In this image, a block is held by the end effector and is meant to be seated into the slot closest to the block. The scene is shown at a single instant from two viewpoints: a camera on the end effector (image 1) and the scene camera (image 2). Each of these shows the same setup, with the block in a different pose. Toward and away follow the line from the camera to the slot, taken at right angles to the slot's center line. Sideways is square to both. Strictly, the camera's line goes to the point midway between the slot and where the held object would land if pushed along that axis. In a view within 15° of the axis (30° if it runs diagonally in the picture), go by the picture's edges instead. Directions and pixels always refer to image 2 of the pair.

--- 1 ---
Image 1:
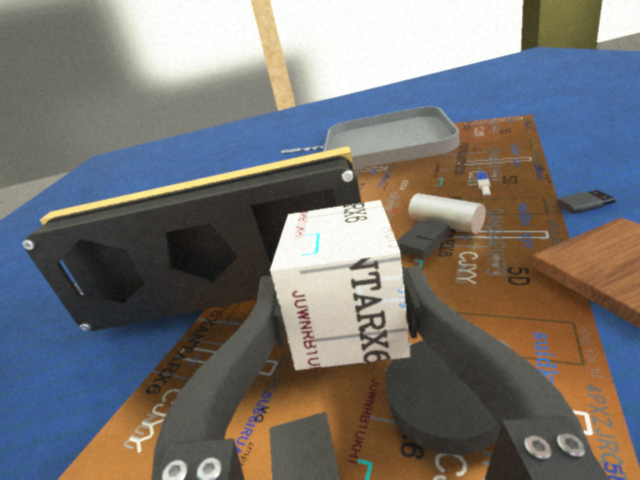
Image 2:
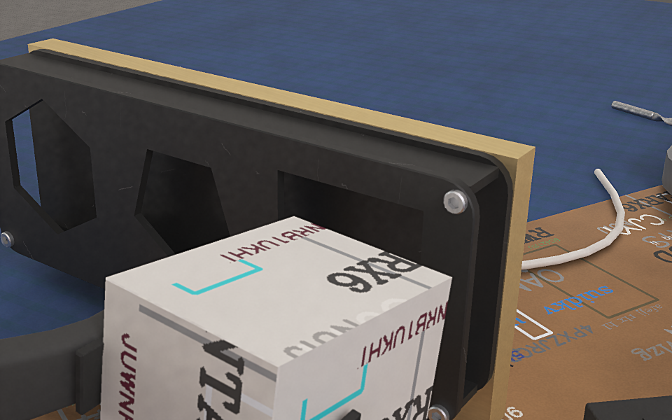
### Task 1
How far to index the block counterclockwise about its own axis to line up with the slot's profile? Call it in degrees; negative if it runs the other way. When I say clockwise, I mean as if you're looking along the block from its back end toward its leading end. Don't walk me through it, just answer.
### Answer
2
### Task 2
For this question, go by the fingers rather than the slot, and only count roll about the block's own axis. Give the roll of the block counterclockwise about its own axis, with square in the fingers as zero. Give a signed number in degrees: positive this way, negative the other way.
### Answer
7
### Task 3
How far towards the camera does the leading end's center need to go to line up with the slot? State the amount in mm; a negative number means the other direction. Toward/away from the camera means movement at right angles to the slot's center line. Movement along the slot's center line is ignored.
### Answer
-16

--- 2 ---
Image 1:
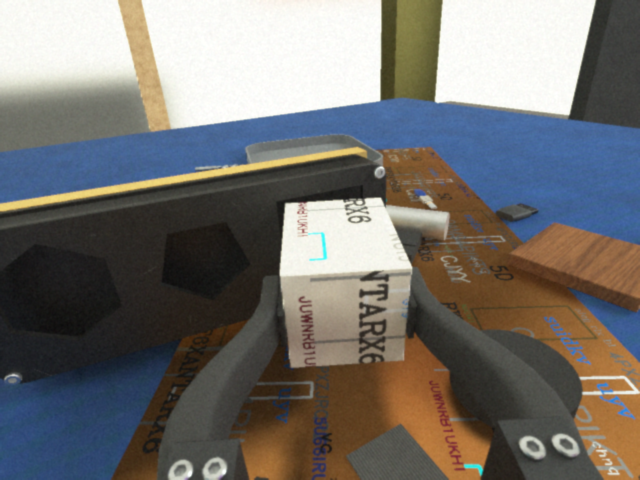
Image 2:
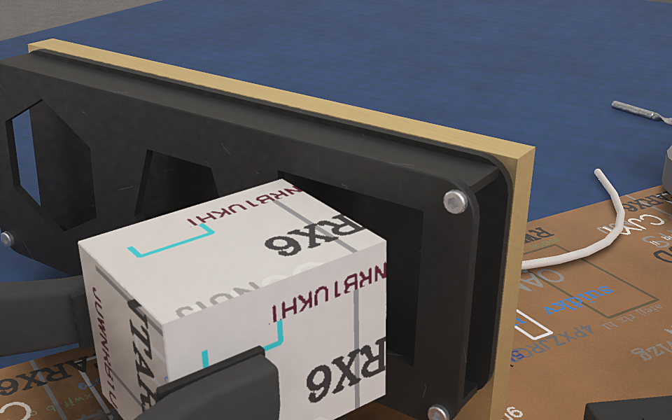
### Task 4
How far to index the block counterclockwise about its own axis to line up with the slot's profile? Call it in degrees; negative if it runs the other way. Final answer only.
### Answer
0
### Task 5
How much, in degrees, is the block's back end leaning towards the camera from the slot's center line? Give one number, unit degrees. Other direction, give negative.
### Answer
-16
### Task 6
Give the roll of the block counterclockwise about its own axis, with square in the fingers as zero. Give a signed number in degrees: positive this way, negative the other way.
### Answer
0
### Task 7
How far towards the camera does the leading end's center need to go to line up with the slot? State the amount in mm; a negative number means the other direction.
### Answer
-1

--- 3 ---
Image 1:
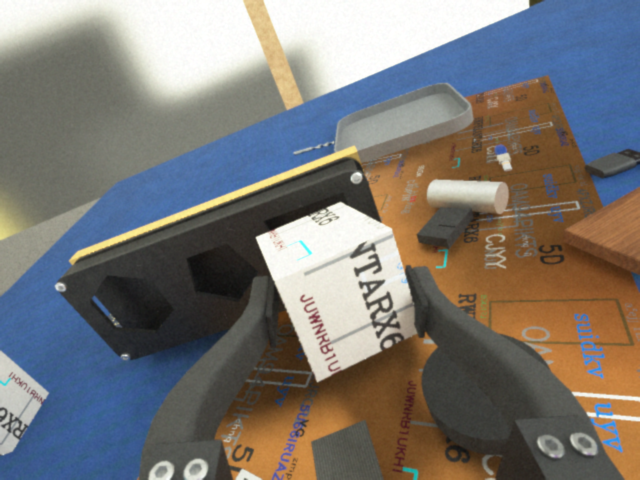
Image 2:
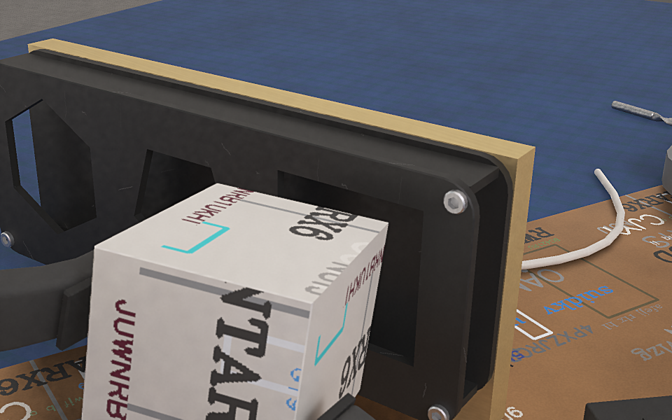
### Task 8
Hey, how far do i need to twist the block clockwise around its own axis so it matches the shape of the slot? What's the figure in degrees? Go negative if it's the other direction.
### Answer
-3
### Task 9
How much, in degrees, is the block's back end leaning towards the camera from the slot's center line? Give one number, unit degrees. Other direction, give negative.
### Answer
19
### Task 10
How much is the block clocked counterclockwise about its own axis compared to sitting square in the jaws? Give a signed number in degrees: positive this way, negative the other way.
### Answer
16

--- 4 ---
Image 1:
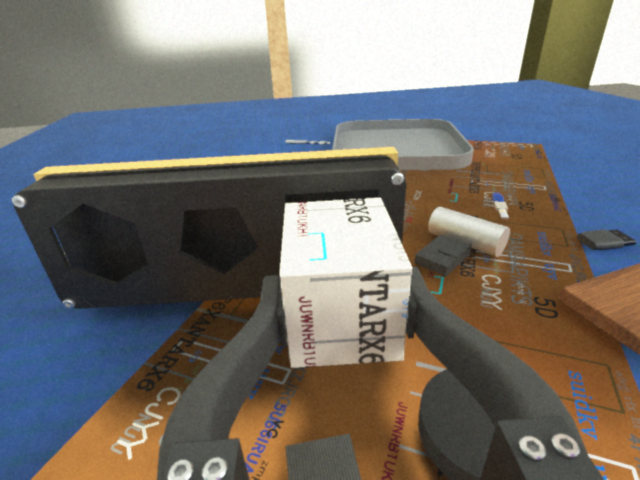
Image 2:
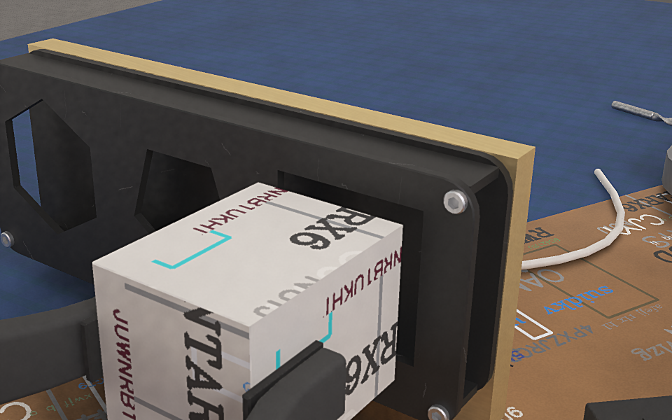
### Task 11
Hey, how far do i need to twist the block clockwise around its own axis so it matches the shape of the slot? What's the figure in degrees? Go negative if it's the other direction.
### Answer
0
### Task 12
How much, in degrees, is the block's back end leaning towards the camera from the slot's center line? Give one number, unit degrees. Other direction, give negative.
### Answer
0
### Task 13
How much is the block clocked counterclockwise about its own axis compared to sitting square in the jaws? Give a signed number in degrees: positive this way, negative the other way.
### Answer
0
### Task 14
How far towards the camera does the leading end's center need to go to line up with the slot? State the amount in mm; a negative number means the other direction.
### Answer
0

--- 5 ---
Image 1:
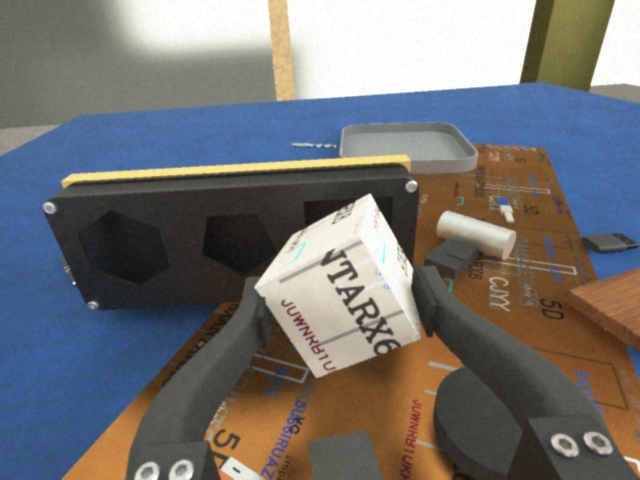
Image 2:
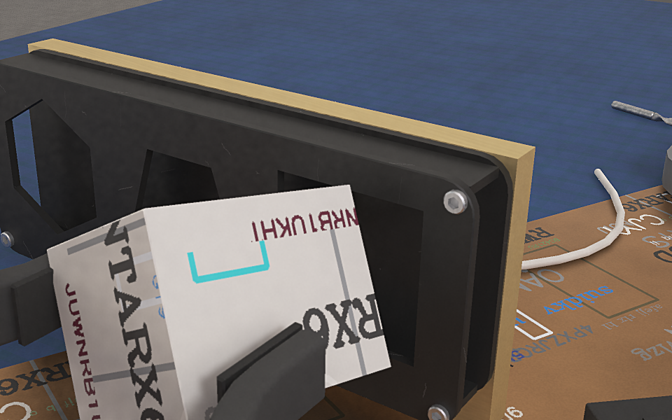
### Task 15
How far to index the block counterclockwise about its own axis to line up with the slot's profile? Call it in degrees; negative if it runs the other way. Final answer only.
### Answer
-29
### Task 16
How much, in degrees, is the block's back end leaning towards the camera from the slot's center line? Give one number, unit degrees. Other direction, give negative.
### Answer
-2
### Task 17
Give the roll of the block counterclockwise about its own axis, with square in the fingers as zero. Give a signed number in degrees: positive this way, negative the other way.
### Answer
28
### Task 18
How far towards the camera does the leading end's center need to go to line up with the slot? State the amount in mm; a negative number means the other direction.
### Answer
-1
